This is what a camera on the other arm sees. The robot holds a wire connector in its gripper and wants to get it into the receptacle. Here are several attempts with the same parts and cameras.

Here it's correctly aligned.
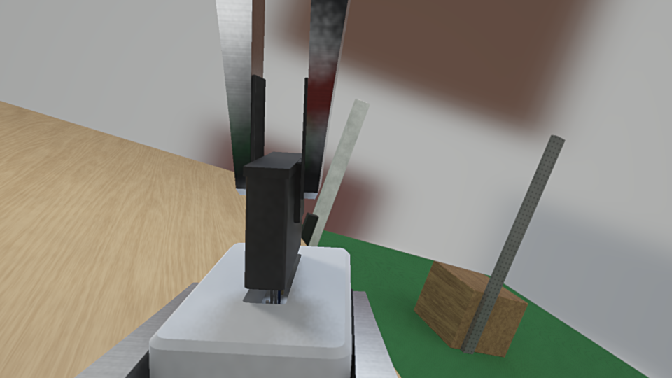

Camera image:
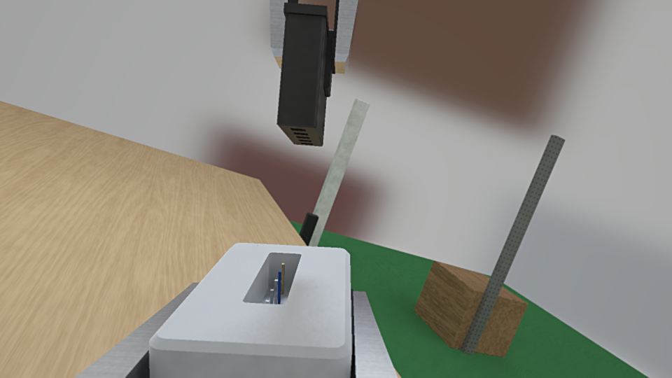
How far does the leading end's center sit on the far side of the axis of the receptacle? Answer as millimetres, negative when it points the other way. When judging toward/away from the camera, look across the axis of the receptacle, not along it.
6.4

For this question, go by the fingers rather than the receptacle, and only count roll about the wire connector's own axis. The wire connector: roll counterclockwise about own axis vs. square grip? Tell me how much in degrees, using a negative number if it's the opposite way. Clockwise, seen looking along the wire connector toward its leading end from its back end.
0.0

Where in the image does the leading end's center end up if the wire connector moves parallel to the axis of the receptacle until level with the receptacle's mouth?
[298, 265]

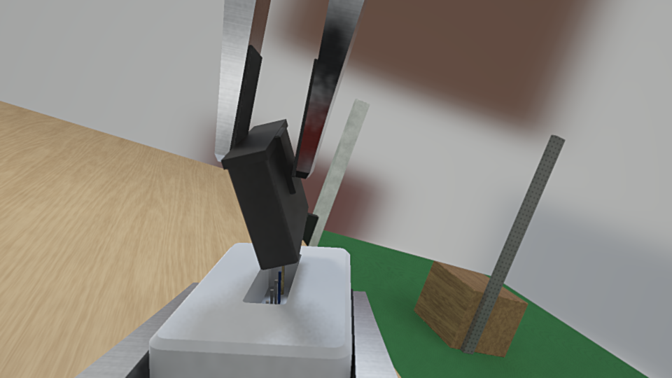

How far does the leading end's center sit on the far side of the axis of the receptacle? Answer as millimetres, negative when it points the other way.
3.6

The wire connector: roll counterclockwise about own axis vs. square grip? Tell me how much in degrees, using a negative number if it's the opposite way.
3.4

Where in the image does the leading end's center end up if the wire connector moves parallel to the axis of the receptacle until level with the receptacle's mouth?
[286, 269]

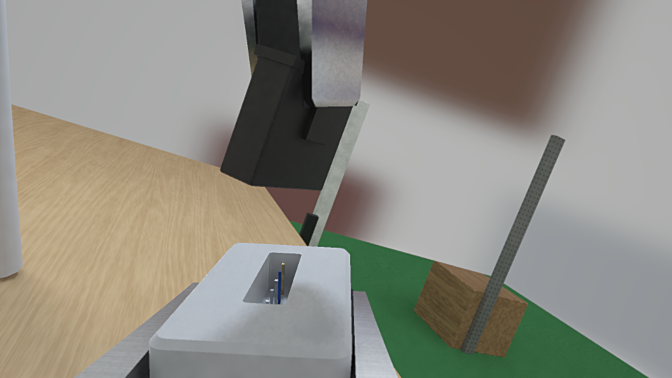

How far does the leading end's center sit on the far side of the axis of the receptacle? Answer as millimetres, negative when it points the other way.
-2.9

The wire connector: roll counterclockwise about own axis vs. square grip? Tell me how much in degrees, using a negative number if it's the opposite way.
30.1

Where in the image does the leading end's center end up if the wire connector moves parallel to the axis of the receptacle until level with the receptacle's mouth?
[274, 278]

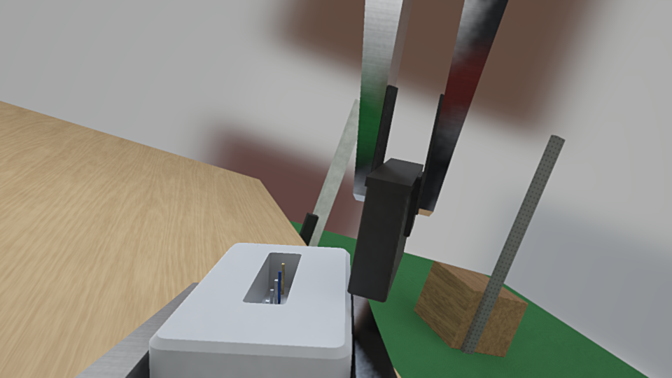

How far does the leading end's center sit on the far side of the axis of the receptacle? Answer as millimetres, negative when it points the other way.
0.1

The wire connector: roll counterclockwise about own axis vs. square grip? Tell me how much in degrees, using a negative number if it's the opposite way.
0.0

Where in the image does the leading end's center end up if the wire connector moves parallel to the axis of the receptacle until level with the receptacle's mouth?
[378, 278]

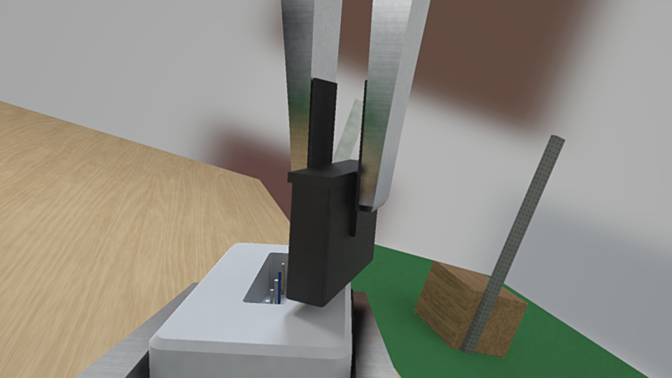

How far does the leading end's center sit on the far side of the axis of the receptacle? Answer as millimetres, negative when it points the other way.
-7.0

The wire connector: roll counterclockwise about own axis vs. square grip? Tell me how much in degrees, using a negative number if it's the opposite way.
0.0

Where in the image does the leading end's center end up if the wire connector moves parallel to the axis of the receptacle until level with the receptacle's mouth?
[334, 286]

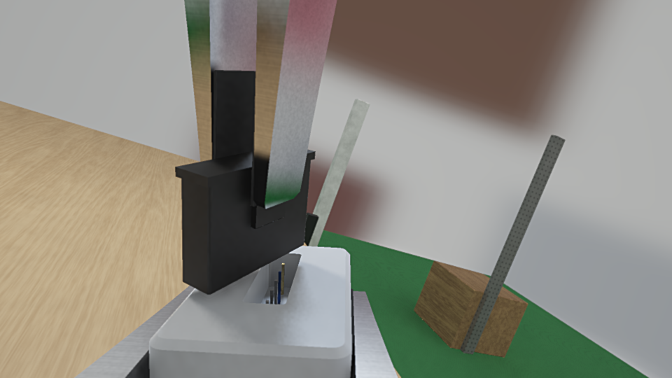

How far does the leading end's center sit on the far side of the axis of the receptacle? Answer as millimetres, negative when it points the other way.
-0.4

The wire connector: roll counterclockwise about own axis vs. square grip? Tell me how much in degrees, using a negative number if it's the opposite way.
0.0

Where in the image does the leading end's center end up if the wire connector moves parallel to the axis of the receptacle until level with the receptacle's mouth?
[249, 275]

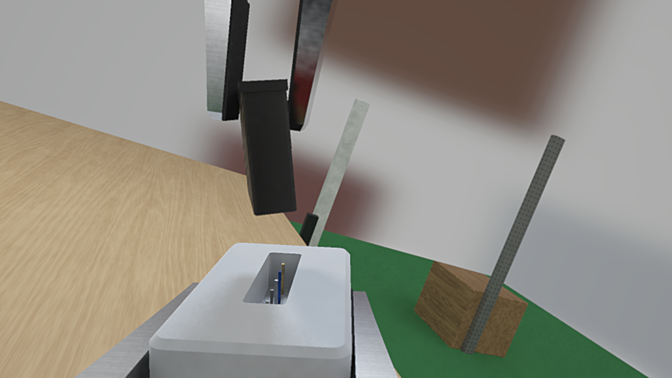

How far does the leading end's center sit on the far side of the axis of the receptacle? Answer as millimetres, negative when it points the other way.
-1.7

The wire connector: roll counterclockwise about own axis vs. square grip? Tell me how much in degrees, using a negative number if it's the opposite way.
14.5

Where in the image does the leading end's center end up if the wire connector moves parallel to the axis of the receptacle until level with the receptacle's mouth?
[267, 277]
